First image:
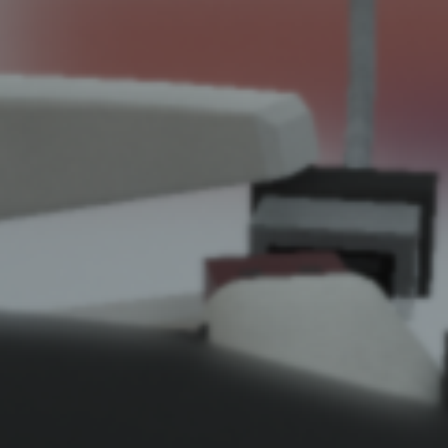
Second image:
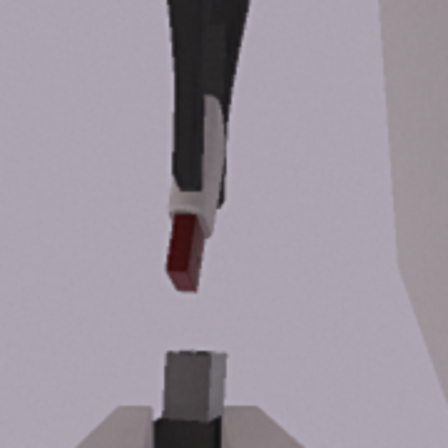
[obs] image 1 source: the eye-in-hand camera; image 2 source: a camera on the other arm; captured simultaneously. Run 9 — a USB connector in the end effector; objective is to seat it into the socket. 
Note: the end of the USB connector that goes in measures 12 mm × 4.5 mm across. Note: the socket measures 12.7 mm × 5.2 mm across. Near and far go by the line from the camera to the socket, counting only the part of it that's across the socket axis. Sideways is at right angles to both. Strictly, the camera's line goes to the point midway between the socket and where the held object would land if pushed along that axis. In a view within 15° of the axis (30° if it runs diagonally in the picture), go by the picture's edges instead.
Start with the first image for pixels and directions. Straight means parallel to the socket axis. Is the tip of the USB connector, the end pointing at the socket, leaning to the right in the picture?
No
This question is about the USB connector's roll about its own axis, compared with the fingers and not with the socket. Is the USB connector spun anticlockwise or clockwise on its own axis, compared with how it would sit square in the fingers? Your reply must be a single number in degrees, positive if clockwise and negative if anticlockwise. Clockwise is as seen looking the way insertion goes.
0
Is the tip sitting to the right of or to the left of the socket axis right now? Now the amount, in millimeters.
left, 5 mm
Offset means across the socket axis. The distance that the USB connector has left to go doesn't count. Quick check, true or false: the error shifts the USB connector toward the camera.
True
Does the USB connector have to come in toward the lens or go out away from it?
out
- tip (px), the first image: [269, 277]
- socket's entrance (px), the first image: [330, 273]
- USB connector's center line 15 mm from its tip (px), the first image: [301, 329]
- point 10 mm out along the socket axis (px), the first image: [321, 301]
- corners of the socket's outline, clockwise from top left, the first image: [266, 244], [395, 252], [393, 302], [265, 295]
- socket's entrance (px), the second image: [197, 351]
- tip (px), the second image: [181, 282]
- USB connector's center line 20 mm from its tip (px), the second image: [196, 187]
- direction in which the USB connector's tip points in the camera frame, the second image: [-0.15, 0.97, -0.19]
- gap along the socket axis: 13 mm
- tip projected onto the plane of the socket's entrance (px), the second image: [177, 351]
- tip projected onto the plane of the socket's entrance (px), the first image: [285, 241]
